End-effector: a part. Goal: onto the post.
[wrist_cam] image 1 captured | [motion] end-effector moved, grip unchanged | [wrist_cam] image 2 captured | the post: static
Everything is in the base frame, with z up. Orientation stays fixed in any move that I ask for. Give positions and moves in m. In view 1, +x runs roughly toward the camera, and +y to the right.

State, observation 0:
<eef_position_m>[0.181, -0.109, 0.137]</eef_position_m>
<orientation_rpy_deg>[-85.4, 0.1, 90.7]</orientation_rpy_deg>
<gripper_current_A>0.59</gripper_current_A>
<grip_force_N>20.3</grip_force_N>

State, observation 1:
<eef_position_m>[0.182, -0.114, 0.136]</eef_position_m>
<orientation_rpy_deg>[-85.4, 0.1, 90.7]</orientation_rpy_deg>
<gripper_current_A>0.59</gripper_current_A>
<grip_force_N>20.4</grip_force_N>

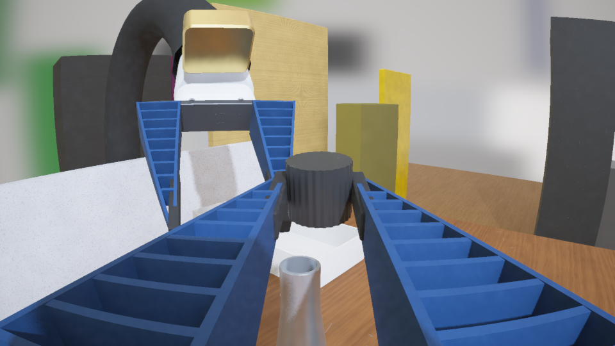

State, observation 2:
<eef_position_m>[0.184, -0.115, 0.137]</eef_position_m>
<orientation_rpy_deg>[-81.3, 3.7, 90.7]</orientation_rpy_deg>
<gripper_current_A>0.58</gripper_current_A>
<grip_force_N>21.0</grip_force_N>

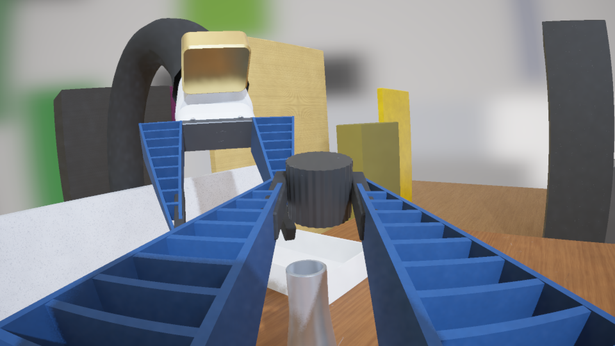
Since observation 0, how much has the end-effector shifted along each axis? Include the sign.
[0.003, -0.006, 0.000]

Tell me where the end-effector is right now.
[0.184, -0.115, 0.137]
